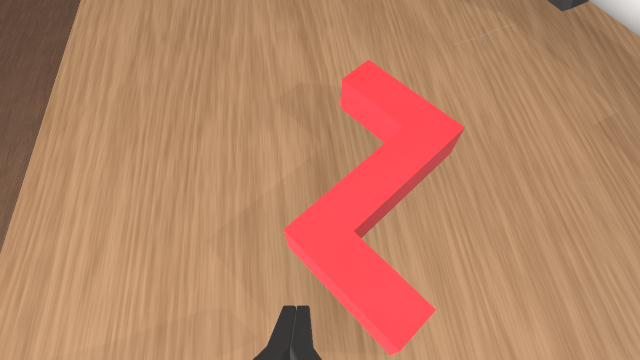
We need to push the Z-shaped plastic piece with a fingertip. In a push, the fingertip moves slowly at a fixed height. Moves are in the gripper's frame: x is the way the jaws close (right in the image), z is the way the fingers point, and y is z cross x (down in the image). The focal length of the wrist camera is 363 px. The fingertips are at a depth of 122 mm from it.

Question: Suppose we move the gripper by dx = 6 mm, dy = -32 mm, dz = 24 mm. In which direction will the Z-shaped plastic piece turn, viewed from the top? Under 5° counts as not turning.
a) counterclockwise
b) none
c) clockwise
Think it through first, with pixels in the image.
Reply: The push goes from [296, 322] to [315, 213].
In the image, it goes mostly up.
The center of mass is at [377, 186]. Projected to the push's height, it's at [379, 181].
The push's line passes left of the center of mass.
Pushing up, left of the center of mass, turns it clockwise.
Answer: c
